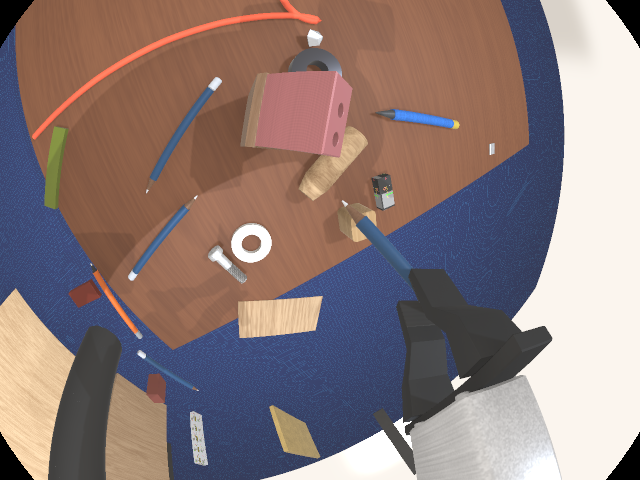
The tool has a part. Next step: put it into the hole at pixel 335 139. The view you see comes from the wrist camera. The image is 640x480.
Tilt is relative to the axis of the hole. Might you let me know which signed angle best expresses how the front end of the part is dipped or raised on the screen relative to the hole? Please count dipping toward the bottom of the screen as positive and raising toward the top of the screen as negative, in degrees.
-31.6°
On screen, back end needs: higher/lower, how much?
Higher, 31.6°
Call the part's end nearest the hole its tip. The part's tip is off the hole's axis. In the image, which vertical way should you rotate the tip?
Down
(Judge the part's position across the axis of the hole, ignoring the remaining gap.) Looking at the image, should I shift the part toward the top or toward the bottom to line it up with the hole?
Shift it toward the top of the image.
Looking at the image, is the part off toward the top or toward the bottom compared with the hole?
It's off toward the bottom of the image.
